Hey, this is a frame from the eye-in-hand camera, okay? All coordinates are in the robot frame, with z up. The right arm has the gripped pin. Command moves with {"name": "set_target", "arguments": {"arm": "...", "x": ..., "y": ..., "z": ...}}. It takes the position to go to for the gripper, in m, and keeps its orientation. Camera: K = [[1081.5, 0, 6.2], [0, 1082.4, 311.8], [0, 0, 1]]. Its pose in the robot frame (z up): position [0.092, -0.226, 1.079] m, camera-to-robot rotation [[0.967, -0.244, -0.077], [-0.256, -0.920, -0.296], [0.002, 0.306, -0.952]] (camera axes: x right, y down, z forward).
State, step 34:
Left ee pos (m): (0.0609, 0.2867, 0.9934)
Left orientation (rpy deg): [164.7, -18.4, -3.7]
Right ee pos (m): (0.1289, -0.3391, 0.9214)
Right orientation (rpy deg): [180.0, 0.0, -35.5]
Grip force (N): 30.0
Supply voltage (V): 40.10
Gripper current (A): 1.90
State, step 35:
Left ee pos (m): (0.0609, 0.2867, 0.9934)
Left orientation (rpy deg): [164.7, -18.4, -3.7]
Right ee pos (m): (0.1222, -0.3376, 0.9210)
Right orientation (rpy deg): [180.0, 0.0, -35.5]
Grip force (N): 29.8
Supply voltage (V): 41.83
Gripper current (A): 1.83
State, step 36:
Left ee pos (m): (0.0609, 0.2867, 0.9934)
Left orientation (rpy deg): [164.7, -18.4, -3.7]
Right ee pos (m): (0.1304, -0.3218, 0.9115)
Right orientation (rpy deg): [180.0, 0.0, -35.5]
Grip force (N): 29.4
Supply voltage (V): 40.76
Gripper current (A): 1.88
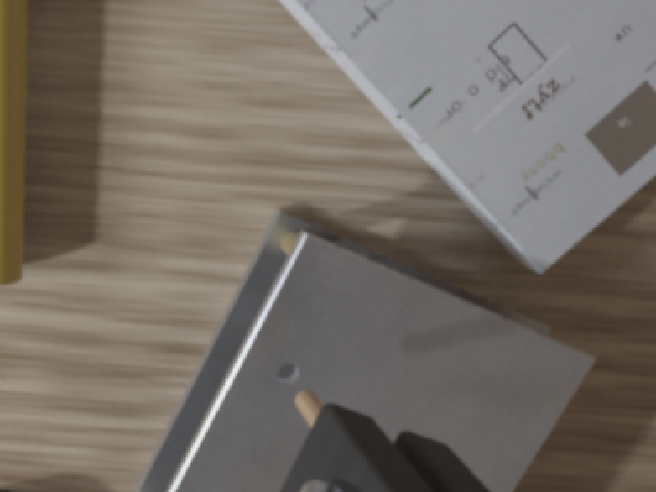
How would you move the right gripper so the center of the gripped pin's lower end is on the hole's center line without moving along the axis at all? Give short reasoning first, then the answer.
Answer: Now at (0.1304, -0.3218, 0.9115)
Move by (-0.0001, 0.0001, 0.0000)
x: 0.1304 - 0.0001 = 0.1303
y: -0.3218 + 0.0001 = -0.3217
z: 0.9115 + 0.0000 = 0.9115
Answer: {"name": "set_target", "arguments": {"arm": "right", "x": 0.1303, "y": -0.3217, "z": 0.9115}}
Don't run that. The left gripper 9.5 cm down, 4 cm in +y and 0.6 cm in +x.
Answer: {"name": "set_target", "arguments": {"arm": "left", "x": 0.0669, "y": 0.3267, "z": 0.8984}}
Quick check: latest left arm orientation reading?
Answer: [164.7, -18.4, -3.7]
